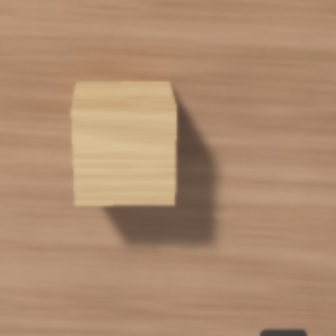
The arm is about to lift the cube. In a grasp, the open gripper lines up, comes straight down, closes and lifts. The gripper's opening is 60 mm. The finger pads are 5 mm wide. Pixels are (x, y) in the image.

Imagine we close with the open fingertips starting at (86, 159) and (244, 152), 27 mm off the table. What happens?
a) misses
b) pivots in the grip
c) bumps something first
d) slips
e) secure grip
c
